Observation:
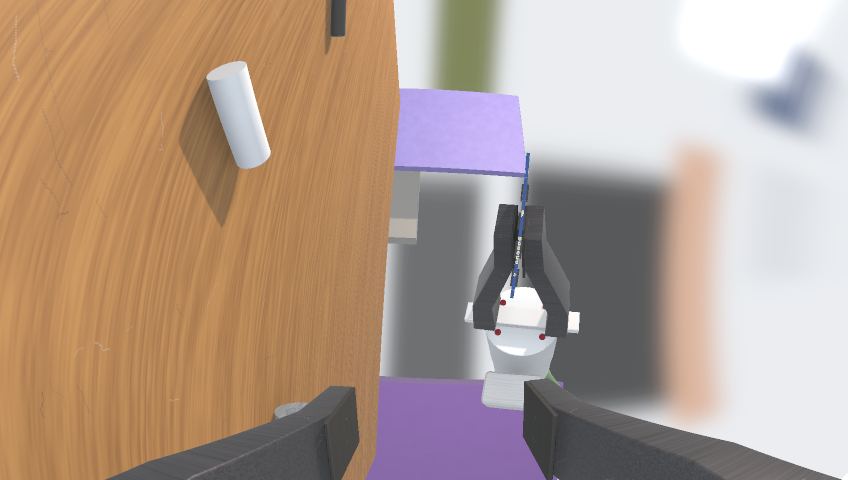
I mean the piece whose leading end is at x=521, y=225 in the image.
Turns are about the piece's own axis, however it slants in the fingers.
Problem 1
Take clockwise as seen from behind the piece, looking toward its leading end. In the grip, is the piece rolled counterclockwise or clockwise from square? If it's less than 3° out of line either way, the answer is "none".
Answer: Counterclockwise
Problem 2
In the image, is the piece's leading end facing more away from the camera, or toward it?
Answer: Toward
